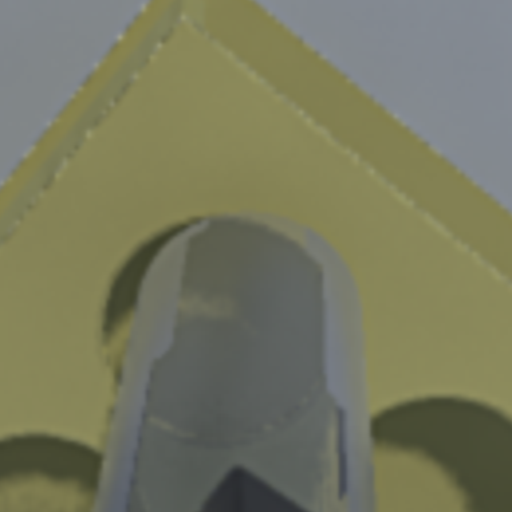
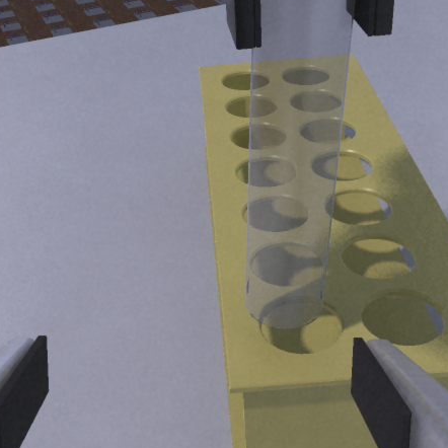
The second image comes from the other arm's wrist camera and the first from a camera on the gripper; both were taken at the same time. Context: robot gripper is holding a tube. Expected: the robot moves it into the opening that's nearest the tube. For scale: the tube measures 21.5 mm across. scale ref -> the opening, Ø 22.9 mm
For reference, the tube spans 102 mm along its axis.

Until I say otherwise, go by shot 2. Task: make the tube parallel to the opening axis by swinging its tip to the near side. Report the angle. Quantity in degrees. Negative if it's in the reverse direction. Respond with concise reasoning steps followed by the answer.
Tip at (283, 305)
50 mm back along its center line: (294, 145)
If it were straight, that would be at (283, 146)
The difference has a component of 1.2 px to the far side
At about 2.03 px/mm, that's 1.2 / 2.03 = 0.6 mm
Its rear end leans asin(0.6 / 50) = 1° that way, so its tip points to the near side
Final answer: -1
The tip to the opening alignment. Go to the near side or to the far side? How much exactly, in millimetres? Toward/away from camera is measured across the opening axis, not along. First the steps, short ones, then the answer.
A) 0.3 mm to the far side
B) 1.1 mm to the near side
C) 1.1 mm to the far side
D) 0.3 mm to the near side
Shot 2: tip at (283, 305), opening at (301, 323)
Shot 1: tip at (248, 316), opening at (217, 334)
Let g be the gap along the axis, d the offset away from shot 2's camera, and s the offset to the right in shot 2
s ≈ -5.0 mm
In shot 2 it looks 4.9 mm out along the axis: 0.74 g + 0.68 d + 0.01 s = 4.9
In shot 1 it looks 2.9 mm across the axis (right is positive): 0.69 d - 0.73 s = 2.9
Solving: g = 7.7 mm, d = -1.1 mm
Final answer: C
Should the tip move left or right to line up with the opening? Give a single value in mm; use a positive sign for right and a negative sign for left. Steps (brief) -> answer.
Tip at (283, 305), opening at (301, 323)
Gap along the axis ≈ 7.7 mm
Pushed straight in, it lands at (283, 325)
Its miss has a component of 17.7 px left
Scale that way ≈ 3.54 px/mm
Offset = 17.7 / 3.54 = 5.0 mm
Final answer: 5.0
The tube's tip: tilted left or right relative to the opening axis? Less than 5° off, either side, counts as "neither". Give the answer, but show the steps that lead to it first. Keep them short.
Tip at (283, 305)
50 mm back along its center line: (294, 145)
If it were straight, that would be at (283, 146)
The difference has a component of 10.8 px right
At about 4.23 px/mm, that's 10.8 / 4.23 = 2.6 mm
Its rear end leans asin(2.6 / 50) = 3° that way, so its tip points left
Final answer: neither
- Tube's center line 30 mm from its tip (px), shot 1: (240, 438)
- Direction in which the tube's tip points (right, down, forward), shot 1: [0.04, -0.40, 0.92]
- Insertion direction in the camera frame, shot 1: [0.01, -0.36, 0.93]
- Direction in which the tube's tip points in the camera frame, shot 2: [0.02, 0.82, 0.58]
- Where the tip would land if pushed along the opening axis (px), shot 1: (248, 294)
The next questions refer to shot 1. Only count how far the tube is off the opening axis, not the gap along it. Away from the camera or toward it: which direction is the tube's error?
Toward the camera.
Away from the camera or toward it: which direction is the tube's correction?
Away from the camera.
